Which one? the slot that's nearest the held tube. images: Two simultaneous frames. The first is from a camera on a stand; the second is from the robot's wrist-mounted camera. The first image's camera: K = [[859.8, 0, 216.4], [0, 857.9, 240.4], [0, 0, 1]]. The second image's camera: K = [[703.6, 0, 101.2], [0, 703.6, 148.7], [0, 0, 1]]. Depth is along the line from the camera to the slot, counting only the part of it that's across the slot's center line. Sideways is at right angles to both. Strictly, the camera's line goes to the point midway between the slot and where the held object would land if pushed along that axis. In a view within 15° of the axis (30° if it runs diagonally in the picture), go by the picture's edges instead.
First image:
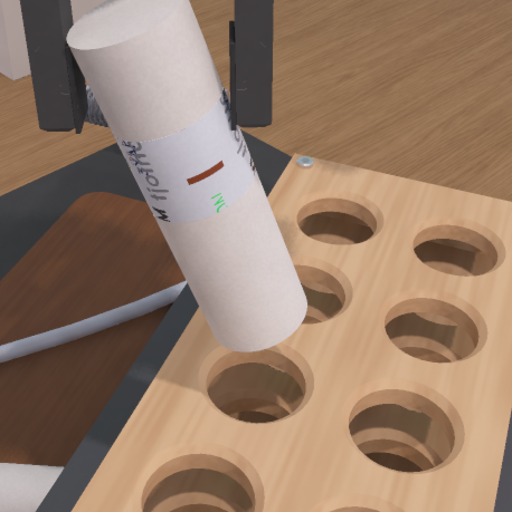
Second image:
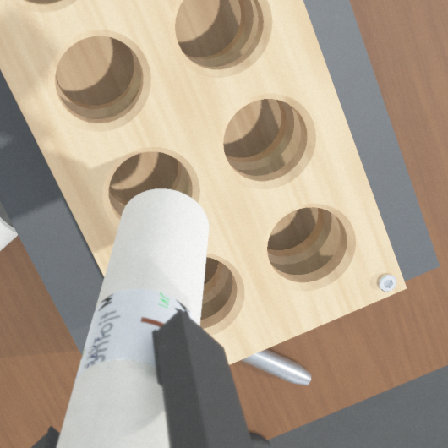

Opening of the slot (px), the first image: (256, 378)
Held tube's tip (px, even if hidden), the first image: (260, 317)
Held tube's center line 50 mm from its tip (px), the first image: (186, 150)
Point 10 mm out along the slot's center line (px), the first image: (257, 351)
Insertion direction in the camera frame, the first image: [-0.01, 0.78, 0.62]
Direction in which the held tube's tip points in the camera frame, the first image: [0.34, 0.74, 0.58]
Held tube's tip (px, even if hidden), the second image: (164, 223)
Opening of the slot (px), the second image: (151, 194)
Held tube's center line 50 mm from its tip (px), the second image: (139, 361)
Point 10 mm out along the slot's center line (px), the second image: (156, 205)
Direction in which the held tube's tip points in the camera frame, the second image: [0.19, -0.49, 0.85]
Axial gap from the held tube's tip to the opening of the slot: 22.5 mm
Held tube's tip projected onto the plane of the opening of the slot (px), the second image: (153, 196)
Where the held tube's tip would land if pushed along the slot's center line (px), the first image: (256, 381)

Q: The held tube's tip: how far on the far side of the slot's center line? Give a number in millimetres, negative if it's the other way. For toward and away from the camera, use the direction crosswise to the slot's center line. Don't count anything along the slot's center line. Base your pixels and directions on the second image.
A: +0.8

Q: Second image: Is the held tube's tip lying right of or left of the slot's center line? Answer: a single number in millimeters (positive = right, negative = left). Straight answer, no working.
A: +0.4

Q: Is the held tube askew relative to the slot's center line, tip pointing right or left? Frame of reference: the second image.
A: Right

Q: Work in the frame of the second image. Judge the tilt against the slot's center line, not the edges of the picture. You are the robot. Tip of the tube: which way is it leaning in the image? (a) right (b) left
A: a

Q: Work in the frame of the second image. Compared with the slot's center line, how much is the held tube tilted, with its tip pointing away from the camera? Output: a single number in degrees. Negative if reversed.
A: -9

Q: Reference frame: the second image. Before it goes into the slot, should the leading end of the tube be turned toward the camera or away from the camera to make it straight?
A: away
